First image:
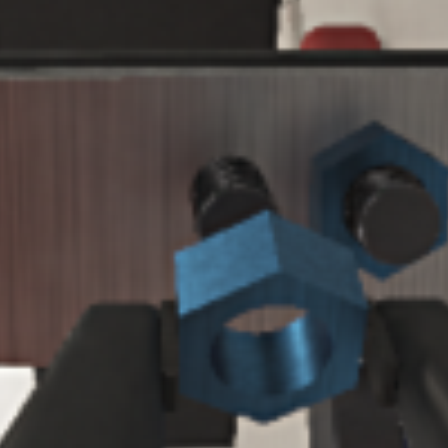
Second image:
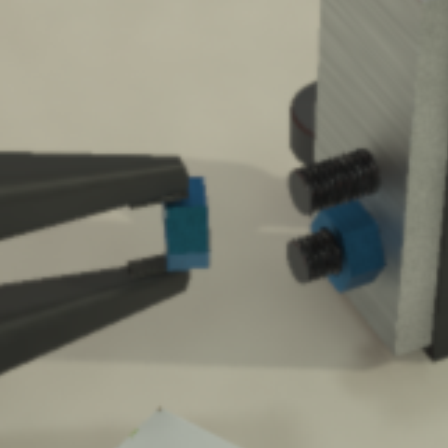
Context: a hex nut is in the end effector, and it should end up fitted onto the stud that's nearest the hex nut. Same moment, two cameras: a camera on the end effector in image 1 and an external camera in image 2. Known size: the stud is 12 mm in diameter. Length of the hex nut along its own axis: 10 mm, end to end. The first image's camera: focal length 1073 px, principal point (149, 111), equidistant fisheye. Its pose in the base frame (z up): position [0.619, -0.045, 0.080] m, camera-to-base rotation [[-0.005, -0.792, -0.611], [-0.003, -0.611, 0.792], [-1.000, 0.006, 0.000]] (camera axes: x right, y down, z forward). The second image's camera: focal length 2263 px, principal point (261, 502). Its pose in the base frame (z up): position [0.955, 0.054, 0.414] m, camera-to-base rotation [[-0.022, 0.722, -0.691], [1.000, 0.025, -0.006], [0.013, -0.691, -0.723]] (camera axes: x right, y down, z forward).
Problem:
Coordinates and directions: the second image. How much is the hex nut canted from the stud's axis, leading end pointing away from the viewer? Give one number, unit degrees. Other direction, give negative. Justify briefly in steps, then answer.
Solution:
If it were straight, the hex nut would be seen about 70° from end-on
It's seen about 87° from end-on
Its tail end leans 87 - 70 = 17° away from the viewer, so its leading end points toward the viewer
So: -17
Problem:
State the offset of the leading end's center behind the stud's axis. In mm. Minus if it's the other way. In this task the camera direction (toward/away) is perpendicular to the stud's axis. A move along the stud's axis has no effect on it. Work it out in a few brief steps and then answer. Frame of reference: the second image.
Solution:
The second image: leading end at (207, 222), stud at (298, 193)
The first image: leading end at (261, 289), stud at (239, 228)
Let g be the gap along the axis, d the offset away from the second image's camera, and s the offset downward in the second image
s ≈ 0.1 mm
In the second image it looks 22.9 mm out along the axis: 0.93 g + 0.38 d = 22.9
In the first image it looks 7.2 mm out along the axis: 0.28 g + 0.87 d - 0.41 s = 7.2
Solving: g = 24.4 mm, d = 0.5 mm
So: 0.5
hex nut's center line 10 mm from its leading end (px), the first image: (271, 351)
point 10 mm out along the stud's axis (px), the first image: (246, 250)
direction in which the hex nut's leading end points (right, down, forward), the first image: [-0.02, -0.51, 0.86]
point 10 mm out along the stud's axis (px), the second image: (261, 204)
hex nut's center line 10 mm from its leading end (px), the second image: (165, 225)
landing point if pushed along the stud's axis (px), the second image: (297, 193)
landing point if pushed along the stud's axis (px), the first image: (242, 230)
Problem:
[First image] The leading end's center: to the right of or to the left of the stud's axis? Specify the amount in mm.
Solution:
right, 0.3 mm
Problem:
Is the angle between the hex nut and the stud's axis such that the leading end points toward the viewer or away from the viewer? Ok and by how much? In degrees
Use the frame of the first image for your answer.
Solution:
toward, 21°
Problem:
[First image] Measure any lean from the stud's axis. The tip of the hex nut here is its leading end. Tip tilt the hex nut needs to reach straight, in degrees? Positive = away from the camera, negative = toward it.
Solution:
+21°
